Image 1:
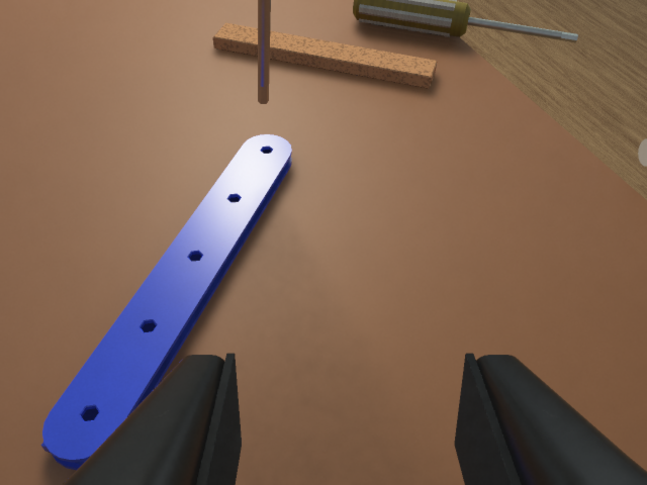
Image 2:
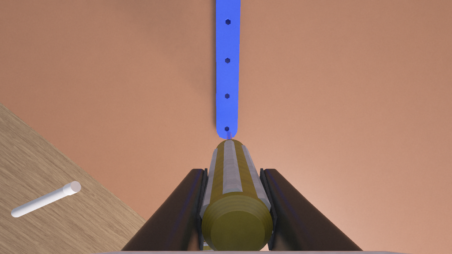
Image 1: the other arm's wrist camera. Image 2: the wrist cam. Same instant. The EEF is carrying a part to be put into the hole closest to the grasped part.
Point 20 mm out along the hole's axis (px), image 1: [265, 116]
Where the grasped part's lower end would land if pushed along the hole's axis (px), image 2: [226, 127]
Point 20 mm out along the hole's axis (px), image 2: [228, 132]
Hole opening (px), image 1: [266, 149]
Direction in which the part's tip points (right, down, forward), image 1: [-0.08, 0.65, 0.76]
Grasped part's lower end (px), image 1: [263, 101]
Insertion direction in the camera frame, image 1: [-0.03, 0.69, 0.73]
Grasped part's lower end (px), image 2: [228, 133]
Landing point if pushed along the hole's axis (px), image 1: [265, 151]
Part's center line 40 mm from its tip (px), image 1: [264, 22]
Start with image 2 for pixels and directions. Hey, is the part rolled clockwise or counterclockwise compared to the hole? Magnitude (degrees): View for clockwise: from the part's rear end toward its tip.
Can't tell exactly from this view: probably between 12 degrees clockwise and 21 degrees counterclockwise. I'd look again from closer, or from another side.
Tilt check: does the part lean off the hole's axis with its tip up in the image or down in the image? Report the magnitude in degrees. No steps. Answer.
Down, 2 degrees
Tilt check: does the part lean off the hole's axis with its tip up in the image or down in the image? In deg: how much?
Down, 2 degrees
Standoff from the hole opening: 29.2 mm
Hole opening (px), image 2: [226, 128]
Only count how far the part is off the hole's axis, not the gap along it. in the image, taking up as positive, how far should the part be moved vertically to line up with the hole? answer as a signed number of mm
-1.4 mm
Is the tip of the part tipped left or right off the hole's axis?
Right
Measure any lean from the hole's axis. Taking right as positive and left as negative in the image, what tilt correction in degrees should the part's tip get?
-4°
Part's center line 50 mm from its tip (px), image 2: [230, 146]
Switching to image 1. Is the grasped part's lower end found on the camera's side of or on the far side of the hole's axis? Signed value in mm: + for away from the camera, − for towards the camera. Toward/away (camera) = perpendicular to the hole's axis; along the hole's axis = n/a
-1.3
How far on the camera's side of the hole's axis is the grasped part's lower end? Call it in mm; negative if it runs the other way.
1.3
